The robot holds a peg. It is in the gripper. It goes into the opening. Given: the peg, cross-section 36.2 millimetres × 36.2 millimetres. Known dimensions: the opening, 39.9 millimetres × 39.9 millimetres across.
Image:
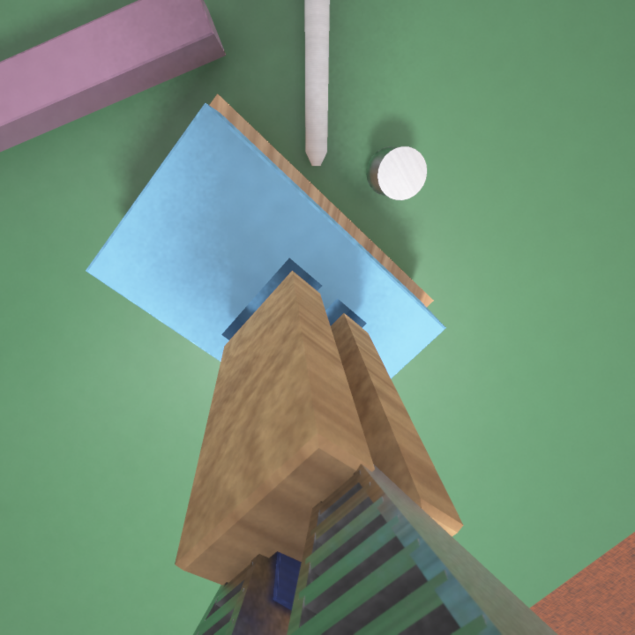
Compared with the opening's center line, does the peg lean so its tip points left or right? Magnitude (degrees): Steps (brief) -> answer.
Tip at [297, 337]
50 mm back along its center line: [310, 438]
If it were straight, that would be at [305, 433]
The difference has a component of 4.5 px right
At about 4.24 px/mm, that's 4.5 / 4.24 = 1.1 mm
Its tail end leans asin(1.1 / 50) = 1° that way, so its tip points left
=> Left, 1 degree

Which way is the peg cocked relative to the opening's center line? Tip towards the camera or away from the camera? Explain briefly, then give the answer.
Tip at [297, 337]
50 mm back along its center line: [310, 438]
If it were straight, that would be at [305, 433]
The difference has a component of 6.1 px away from the camera
At about 3.33 px/mm, that's 6.1 / 3.33 = 1.8 mm
Its tail end leans asin(1.8 / 50) = 2° that way, so its tip points towards the camera
=> Towards

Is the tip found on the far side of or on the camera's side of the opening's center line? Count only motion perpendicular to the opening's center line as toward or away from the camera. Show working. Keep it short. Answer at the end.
Tip at [297, 337], opening at [294, 328]
Gap along the axis ≈ 11.3 mm
Pushed straight in, it lands at [296, 324]
Its miss has a component of 4.3 px towards the camera
Scale that way ≈ 2.35 px/mm
Offset = 4.3 / 2.35 = 1.8 mm
=> Camera's side

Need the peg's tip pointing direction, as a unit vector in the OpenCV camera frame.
[-0.11, -0.43, 0.90]

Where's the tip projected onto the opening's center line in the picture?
[295, 342]
